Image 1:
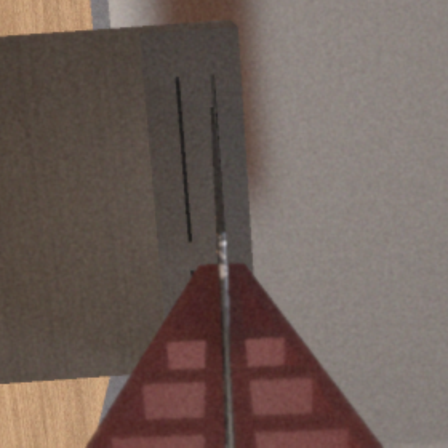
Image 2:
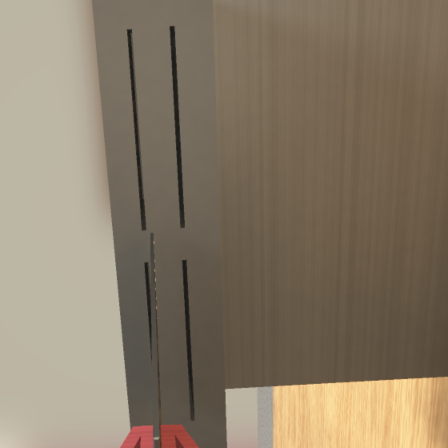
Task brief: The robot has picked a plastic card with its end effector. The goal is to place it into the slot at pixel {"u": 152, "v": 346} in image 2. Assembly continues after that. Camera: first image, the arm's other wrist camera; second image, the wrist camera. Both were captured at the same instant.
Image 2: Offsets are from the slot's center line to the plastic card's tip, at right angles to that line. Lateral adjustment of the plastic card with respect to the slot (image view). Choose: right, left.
Left
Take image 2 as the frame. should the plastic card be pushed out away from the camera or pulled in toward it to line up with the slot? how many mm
pushed out away from the camera, 9.7 mm
